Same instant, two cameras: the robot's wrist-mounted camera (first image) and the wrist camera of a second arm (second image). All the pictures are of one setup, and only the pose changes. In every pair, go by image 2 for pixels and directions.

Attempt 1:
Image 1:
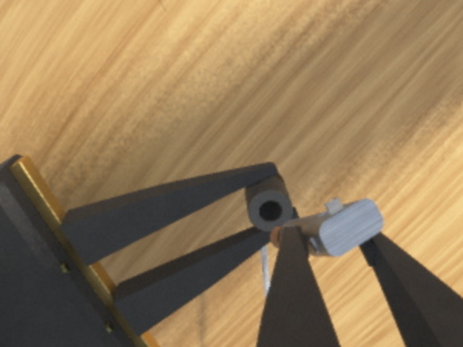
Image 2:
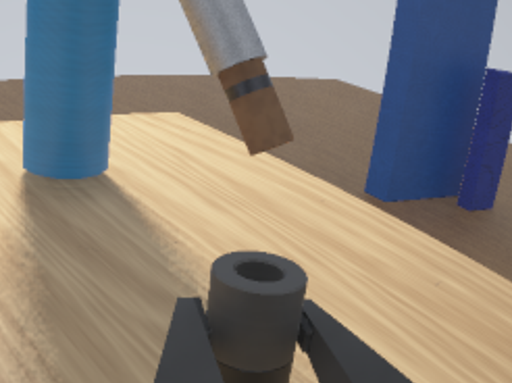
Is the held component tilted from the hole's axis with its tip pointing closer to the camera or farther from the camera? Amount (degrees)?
16° closer
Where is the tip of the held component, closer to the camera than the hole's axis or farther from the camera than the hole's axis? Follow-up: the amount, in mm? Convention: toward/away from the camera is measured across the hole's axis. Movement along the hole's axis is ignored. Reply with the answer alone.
1.3 mm farther
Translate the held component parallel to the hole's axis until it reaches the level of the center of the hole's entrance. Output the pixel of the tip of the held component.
(258, 266)

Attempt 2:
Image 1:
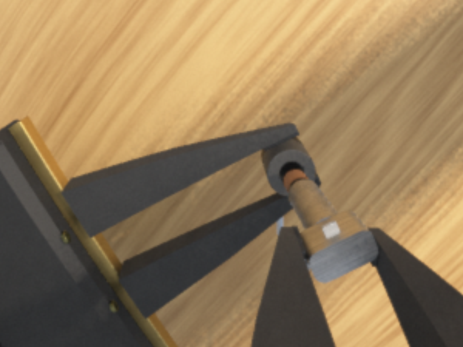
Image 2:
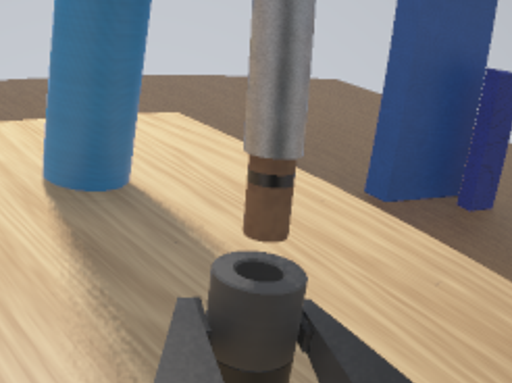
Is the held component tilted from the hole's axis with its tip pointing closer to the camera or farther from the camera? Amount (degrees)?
3° closer
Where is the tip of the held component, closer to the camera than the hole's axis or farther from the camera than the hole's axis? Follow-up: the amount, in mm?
0.1 mm farther
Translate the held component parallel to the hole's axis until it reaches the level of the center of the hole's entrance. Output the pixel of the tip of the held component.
(260, 269)

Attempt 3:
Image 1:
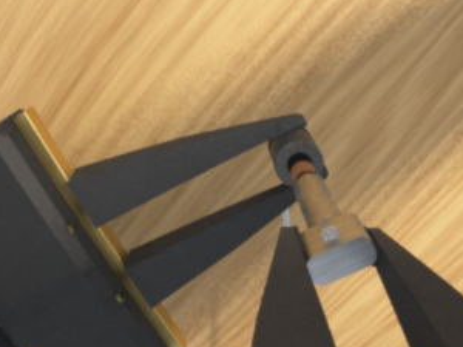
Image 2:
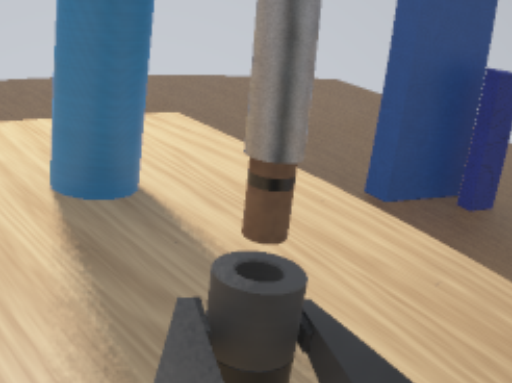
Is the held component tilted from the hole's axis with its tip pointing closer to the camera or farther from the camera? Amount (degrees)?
0°
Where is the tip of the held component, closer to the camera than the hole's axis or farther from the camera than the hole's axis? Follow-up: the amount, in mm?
0.0 mm
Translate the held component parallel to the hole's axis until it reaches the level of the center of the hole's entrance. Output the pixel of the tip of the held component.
(259, 269)
